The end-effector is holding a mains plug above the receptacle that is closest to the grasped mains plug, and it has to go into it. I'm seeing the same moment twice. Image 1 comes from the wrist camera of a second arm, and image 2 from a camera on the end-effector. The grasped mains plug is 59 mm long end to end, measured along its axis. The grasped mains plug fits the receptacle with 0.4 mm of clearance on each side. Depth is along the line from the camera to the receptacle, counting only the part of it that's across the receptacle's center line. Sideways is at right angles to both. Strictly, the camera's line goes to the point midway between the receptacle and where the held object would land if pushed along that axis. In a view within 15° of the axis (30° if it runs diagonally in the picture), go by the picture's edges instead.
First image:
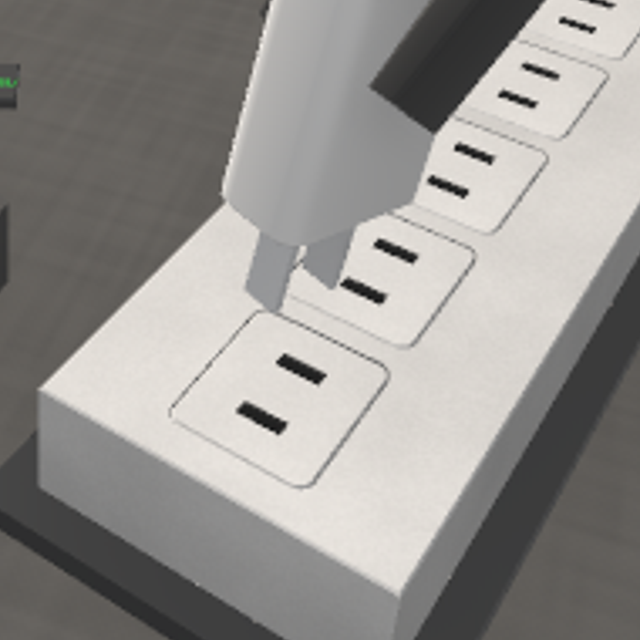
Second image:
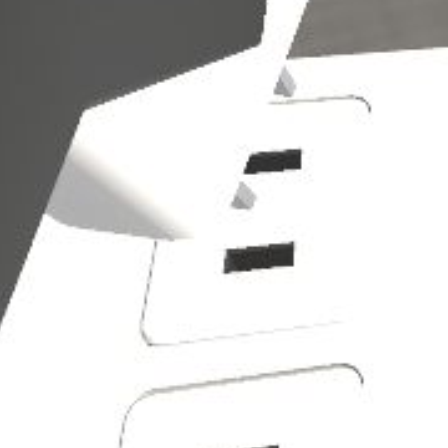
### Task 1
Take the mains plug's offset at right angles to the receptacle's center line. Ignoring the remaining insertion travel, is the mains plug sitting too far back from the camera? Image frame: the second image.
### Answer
No.
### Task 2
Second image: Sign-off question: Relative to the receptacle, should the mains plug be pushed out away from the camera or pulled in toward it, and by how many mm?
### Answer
Out away from the camera, 2.5 mm
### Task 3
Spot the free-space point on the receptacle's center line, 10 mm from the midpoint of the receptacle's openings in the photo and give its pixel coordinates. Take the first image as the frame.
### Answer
(288, 346)
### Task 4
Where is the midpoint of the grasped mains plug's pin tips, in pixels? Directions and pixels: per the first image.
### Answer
(290, 290)
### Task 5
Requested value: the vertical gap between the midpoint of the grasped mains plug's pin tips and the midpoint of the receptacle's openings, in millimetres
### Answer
19.1
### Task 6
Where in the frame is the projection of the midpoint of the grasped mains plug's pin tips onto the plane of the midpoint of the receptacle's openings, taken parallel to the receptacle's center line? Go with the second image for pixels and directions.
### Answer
(277, 221)
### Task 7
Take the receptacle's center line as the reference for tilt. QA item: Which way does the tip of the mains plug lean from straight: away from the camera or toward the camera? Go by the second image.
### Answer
The tip leans 6° away from the camera.
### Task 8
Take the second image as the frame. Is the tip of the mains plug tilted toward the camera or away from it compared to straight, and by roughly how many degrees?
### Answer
Away from the camera, 6°
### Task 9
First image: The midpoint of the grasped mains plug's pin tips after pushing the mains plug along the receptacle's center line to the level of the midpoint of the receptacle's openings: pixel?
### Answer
(278, 380)
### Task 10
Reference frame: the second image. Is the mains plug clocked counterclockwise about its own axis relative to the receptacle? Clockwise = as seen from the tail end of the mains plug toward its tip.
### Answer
no
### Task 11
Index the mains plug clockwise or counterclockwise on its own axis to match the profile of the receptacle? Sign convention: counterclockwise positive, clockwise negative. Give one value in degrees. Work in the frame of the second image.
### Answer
16
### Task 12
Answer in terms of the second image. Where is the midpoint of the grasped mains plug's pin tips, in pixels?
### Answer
(247, 142)
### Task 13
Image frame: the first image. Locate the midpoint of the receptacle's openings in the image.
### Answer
(281, 392)
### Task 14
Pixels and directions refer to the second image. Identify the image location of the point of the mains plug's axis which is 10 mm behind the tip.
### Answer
(218, 106)
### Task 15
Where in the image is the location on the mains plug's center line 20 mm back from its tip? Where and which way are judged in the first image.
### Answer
(322, 182)
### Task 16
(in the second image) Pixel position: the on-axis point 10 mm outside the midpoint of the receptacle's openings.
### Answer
(248, 168)
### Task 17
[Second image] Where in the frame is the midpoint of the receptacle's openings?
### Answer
(264, 208)
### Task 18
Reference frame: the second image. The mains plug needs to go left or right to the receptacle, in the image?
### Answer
Left
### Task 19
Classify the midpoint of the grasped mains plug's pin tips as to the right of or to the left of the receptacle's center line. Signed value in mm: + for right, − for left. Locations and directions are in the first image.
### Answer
-0.7
